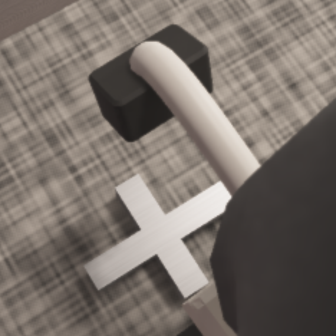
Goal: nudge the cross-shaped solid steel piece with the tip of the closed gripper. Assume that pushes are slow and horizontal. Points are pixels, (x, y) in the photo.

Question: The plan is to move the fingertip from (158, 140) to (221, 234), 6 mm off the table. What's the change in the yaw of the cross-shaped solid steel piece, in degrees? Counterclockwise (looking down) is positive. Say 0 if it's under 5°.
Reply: -36
